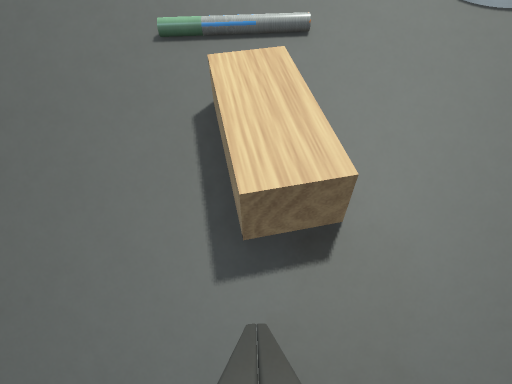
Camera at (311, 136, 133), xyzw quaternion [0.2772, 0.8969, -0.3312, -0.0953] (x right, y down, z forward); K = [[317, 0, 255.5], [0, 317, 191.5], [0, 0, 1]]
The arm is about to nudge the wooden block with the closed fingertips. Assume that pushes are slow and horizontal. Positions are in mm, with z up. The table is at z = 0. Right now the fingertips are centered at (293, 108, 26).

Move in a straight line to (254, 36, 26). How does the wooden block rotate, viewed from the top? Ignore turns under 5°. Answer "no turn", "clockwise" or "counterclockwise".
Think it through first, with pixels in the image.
The push goes from (256, 328) to (239, 156).
In the image, it goes mostly up.
The center of mass is at (266, 128). Projected to the push's height, it's at (267, 116).
The push's line passes left of the center of mass.
Pushing up, left of the center of mass, turns it clockwise.
Answer: clockwise

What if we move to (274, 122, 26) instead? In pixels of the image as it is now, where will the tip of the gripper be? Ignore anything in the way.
(331, 332)

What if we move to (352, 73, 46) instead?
(0, 323)
